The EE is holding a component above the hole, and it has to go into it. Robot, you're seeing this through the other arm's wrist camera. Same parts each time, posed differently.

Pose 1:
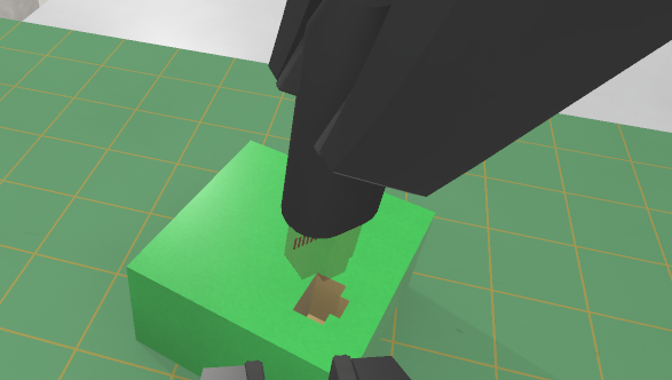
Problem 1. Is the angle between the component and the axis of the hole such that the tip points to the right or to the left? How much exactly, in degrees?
1.0 degrees left
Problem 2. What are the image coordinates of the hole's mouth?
(320, 297)
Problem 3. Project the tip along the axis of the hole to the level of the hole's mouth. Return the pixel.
(309, 296)

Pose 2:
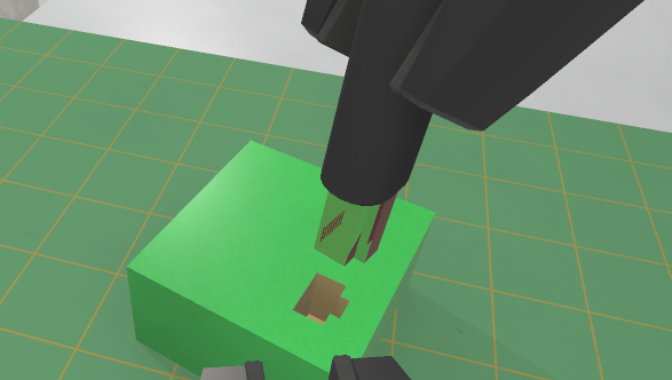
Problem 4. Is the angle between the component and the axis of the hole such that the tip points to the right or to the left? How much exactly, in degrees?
2.3 degrees left
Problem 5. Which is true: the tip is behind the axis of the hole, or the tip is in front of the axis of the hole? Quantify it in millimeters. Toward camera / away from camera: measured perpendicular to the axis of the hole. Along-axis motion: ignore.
1 mm in front
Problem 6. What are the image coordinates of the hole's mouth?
(320, 297)
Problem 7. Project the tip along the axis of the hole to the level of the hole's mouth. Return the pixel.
(330, 302)

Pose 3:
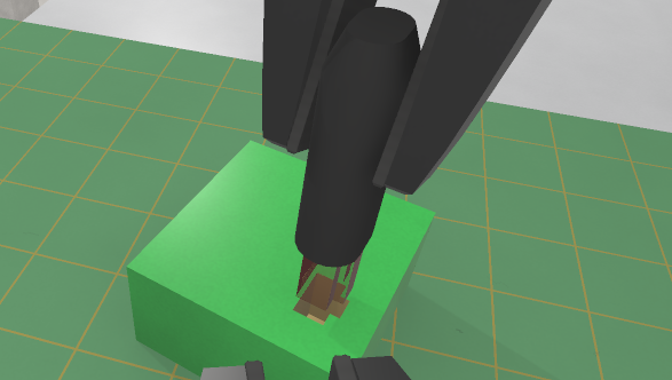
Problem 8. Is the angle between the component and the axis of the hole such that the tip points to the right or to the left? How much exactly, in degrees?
0.0 degrees
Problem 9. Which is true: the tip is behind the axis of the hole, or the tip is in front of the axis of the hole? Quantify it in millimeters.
0 mm
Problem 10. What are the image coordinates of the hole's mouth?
(320, 297)
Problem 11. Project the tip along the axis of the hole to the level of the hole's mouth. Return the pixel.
(320, 297)

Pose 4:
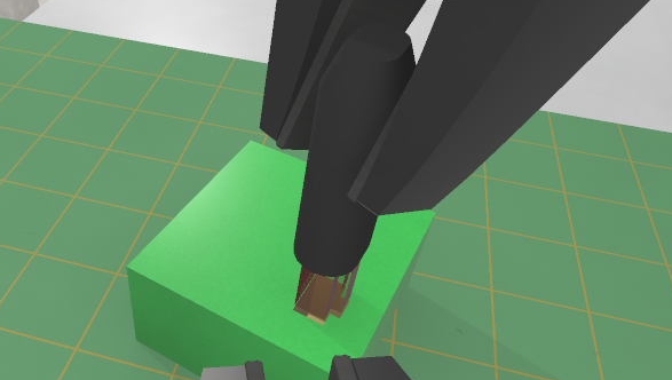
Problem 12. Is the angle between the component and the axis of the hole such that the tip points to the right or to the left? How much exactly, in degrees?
0.0 degrees
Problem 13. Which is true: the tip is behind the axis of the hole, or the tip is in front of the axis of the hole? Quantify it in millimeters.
0 mm
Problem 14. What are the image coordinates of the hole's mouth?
(320, 297)
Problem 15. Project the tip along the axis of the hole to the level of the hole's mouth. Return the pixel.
(320, 298)

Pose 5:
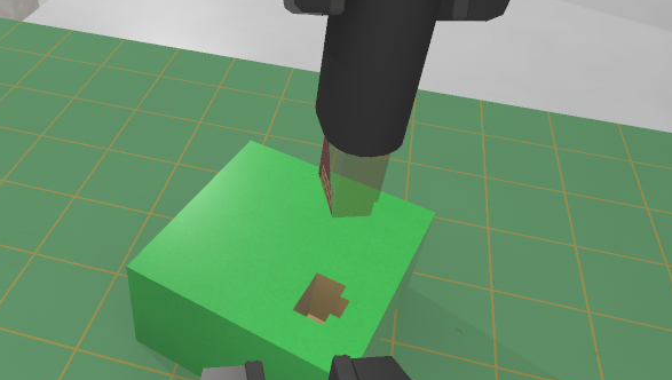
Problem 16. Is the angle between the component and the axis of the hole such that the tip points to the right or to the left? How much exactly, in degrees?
0.9 degrees right
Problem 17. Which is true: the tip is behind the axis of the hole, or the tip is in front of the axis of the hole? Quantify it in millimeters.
0 mm
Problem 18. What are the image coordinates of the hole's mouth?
(320, 297)
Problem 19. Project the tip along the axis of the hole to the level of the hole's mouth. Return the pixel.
(320, 297)

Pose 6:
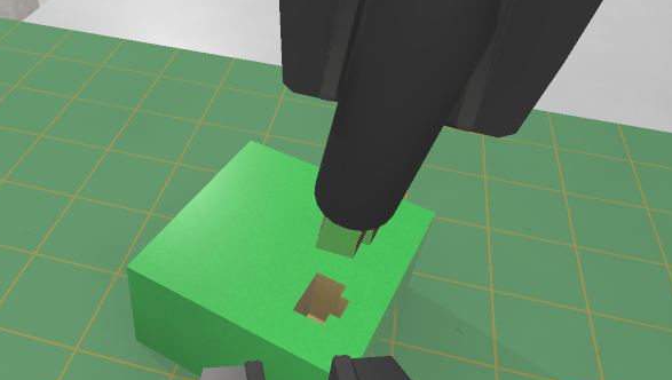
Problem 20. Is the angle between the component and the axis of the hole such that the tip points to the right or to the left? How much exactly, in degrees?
4.1 degrees left
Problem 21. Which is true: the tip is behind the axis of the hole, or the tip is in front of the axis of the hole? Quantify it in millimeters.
4 mm in front
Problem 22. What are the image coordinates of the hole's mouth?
(320, 297)
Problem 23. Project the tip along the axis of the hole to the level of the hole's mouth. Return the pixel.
(320, 314)

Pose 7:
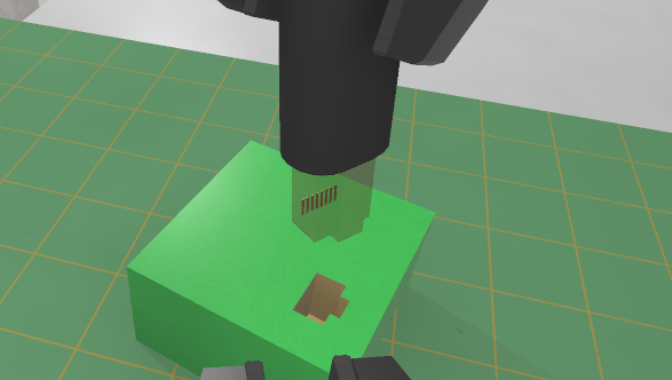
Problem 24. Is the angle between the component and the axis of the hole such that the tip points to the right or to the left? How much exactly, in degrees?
6.4 degrees right
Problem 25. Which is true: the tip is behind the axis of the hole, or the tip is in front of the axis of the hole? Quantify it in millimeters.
5 mm in front
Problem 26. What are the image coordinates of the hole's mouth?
(320, 297)
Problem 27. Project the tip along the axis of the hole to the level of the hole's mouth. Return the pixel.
(310, 313)

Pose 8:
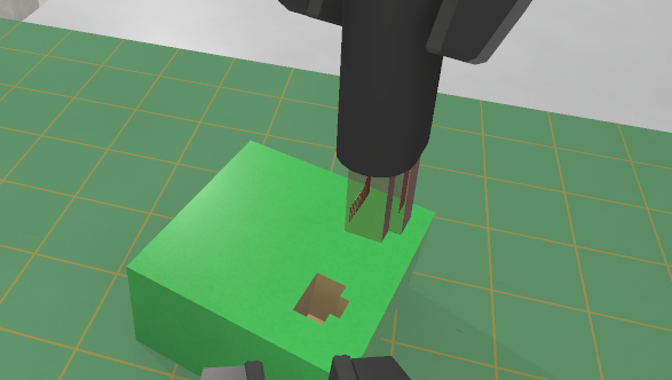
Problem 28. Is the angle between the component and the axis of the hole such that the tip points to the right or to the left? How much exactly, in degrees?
7.1 degrees right
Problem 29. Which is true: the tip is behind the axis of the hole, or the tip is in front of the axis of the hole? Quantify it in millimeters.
1 mm in front
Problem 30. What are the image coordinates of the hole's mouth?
(320, 297)
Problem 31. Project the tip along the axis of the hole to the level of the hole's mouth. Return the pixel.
(348, 308)
